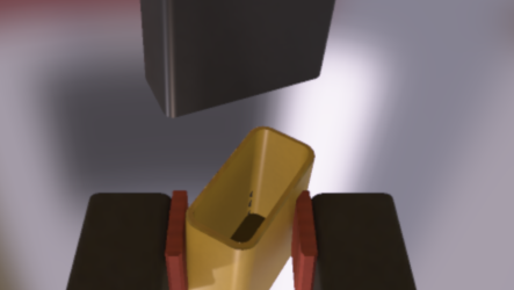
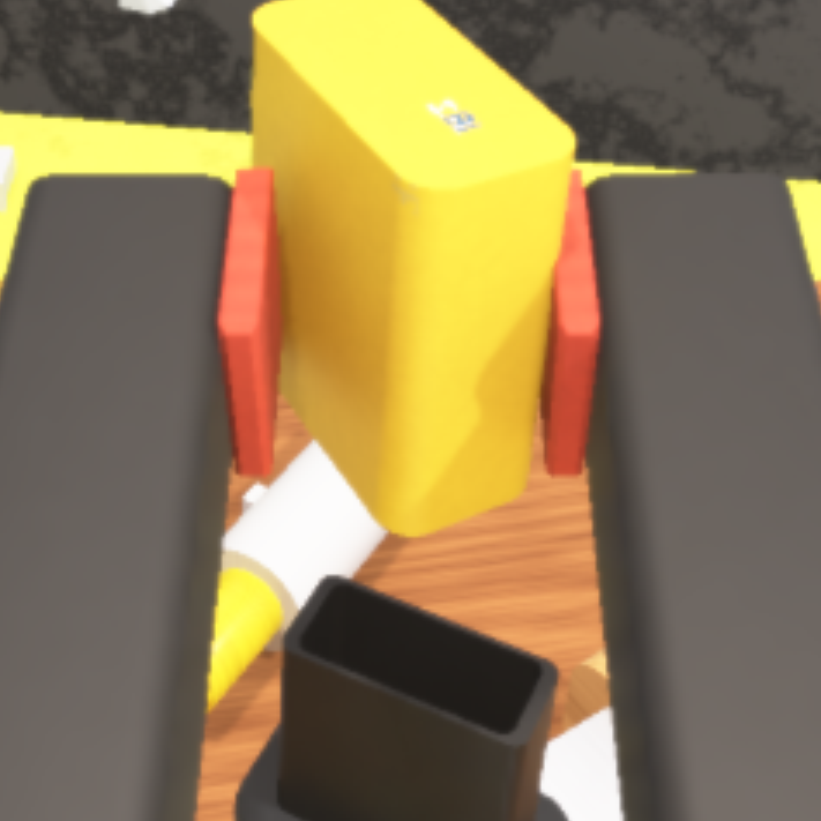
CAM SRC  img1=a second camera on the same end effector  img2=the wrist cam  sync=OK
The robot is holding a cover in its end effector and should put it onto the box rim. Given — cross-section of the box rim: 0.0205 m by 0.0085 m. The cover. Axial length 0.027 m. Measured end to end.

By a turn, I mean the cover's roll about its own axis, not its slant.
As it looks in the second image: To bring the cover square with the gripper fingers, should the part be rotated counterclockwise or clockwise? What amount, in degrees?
30° clockwise
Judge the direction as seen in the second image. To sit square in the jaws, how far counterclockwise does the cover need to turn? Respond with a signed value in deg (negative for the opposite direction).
-30
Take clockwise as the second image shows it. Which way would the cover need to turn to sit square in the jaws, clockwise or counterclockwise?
Clockwise
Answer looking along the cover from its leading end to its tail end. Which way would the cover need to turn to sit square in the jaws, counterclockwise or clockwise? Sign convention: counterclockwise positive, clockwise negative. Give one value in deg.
30
